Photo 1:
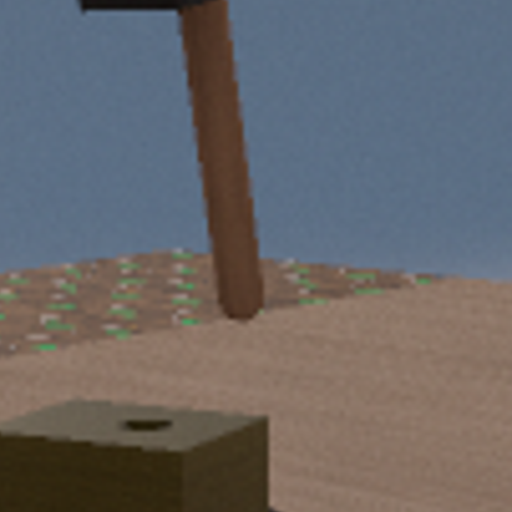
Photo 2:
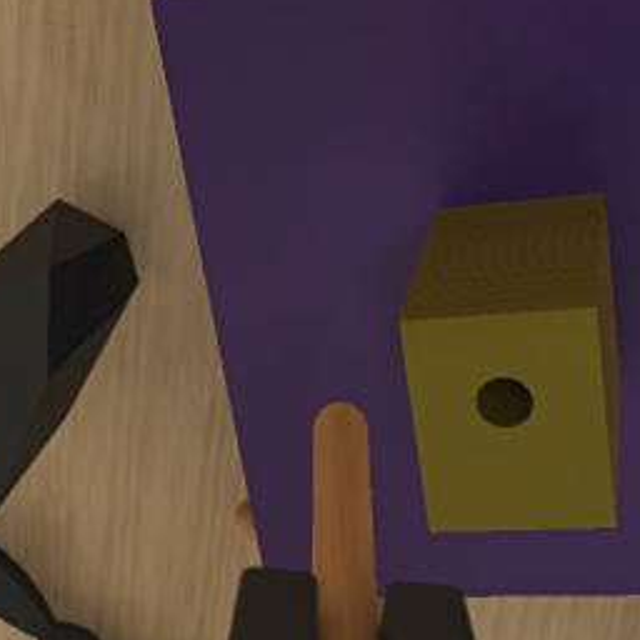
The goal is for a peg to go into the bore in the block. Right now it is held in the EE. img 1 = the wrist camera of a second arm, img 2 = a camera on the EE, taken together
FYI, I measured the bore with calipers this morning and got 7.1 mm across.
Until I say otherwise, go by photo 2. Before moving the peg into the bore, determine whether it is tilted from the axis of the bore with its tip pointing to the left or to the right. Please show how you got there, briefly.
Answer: Tip at (340, 416)
30 mm back along its center line: (343, 554)
If it were straight, that would be at (291, 548)
The difference has a component of 51.8 px to the right
At about 9.63 px/mm, that's 51.8 / 9.63 = 5.4 mm
Its tail end leans asin(5.4 / 30) = 10° that way, so its tip points to the left
=> left
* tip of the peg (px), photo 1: (244, 320)
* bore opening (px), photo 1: (146, 425)
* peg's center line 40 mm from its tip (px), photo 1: (204, 22)
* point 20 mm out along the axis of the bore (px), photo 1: (142, 272)
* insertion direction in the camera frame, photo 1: [0.02, 0.97, 0.26]
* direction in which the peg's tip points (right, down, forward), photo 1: [0.15, 0.91, 0.38]
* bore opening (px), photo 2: (504, 402)
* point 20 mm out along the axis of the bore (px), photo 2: (490, 481)
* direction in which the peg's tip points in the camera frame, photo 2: [0.11, -0.46, 0.88]
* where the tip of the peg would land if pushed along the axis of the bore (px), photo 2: (355, 375)
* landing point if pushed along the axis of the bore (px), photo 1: (245, 403)

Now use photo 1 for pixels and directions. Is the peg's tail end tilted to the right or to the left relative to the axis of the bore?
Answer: left

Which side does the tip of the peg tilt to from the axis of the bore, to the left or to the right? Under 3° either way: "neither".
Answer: right
